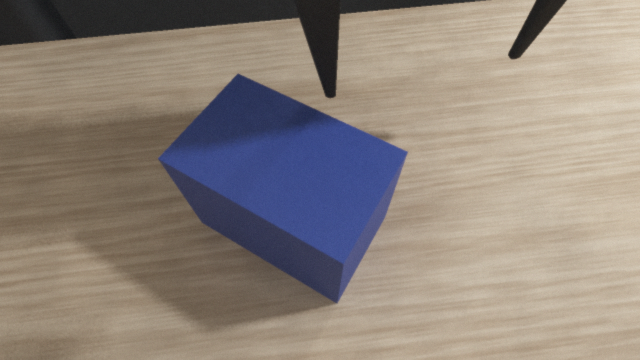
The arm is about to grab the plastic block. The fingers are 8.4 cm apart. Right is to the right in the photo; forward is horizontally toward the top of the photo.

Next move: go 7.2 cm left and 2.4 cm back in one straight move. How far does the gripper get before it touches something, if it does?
About 1.3 cm
